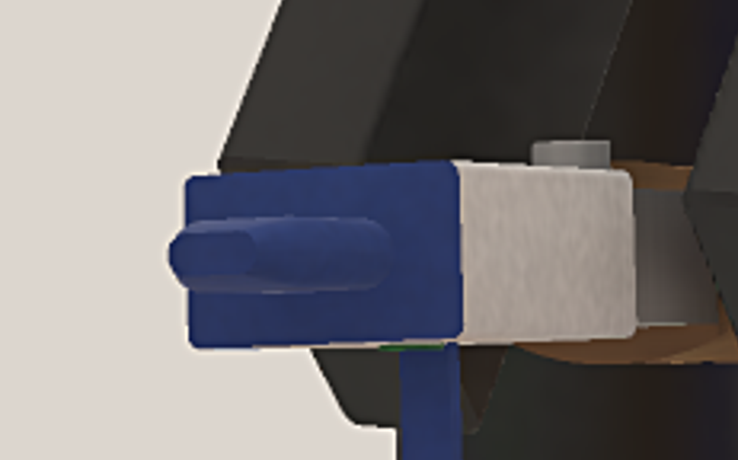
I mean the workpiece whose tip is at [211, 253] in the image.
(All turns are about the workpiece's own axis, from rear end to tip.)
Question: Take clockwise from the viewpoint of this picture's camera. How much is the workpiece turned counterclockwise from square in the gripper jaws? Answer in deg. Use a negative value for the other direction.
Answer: +7

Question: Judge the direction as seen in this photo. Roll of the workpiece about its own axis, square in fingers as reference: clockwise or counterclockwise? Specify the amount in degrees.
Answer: counterclockwise, 7°

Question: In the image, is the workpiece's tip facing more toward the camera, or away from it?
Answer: toward

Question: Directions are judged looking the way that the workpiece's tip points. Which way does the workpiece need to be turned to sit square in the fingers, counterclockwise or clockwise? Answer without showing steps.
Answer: counterclockwise
